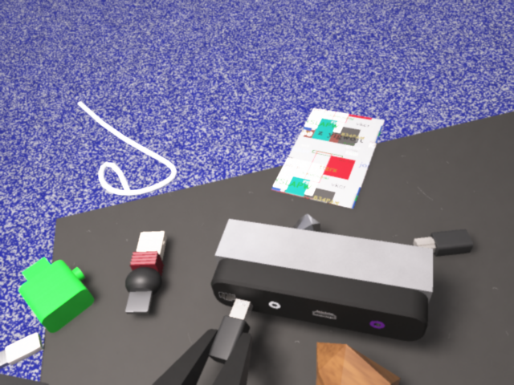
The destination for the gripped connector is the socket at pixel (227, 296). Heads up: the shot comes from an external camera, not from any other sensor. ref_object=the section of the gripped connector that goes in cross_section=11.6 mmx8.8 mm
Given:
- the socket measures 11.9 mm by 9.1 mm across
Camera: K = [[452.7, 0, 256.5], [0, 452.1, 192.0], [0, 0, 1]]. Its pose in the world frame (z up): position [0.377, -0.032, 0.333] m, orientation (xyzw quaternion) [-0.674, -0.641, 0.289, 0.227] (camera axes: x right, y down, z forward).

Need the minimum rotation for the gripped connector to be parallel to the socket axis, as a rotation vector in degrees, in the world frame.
[-2, -7, 6]
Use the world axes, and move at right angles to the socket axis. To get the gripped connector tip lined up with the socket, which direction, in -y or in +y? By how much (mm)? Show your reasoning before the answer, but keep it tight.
Move right ≈ -13.5 mm, along [0.26, 0.92, -0.28]
Move away from the camera ≈ 4.7 mm, along [-0.08, -0.27, -0.96]
y: -13.5 × 0.92 + 4.7 × -0.27 = -13.7 mm
So: 13.7 mm -y
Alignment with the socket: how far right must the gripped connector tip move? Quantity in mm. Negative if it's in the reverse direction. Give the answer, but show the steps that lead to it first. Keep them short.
Tip at [244, 302], socket at [227, 296]
Gap along the axis ≈ 2.4 mm
Pushed straight in, it lands at [245, 299]
Its miss has a component of 18.3 px right
Scale that way ≈ 1.36 px/mm
Offset = 18.3 / 1.36 = 13.5 mm
So: -13.5
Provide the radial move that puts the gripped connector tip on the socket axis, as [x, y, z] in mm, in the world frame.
[-3.8, -13.7, -0.7]
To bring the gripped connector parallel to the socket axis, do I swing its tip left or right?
Left
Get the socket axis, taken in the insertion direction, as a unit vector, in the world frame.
[-0.96, 0.27, 0.00]
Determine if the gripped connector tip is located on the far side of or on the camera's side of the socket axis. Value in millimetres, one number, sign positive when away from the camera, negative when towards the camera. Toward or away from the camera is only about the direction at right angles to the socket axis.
-4.7
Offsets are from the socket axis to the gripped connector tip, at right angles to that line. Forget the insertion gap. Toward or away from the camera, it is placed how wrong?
Too much toward the camera
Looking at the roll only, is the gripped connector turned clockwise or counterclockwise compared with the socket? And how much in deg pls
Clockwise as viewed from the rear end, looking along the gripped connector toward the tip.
Hard to tell from this view: somewhere between 3° clockwise and 27° counterclockwise. A closer look or another angle would help.
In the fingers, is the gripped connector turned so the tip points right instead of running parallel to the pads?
Yes
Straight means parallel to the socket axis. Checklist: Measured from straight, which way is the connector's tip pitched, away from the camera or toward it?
The tip is pitched 8° toward the camera.
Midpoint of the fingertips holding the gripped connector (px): [230, 332]
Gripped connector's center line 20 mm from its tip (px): [234, 327]
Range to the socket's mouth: 34.5 cm
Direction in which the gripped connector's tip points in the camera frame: [0.34, -0.79, 0.52]
